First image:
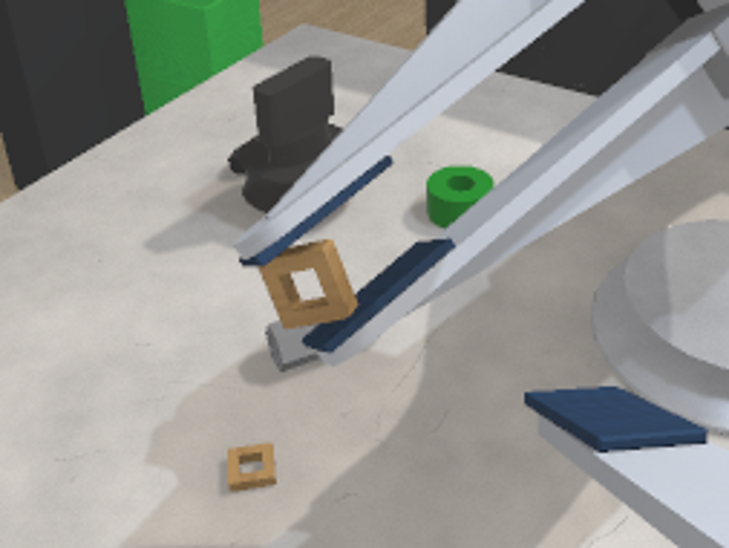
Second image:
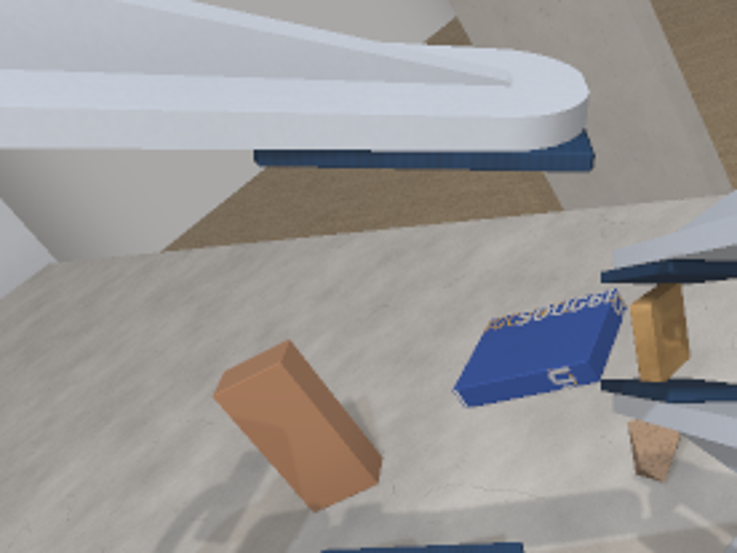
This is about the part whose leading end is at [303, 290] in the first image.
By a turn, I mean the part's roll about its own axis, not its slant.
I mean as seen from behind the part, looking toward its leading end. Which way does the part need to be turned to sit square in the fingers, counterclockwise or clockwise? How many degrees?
Clockwise, 18°

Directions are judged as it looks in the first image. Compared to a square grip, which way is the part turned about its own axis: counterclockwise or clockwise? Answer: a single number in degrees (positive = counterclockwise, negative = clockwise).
-18

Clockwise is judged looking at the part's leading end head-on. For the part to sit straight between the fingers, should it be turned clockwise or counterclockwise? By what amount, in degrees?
Counterclockwise, 18°
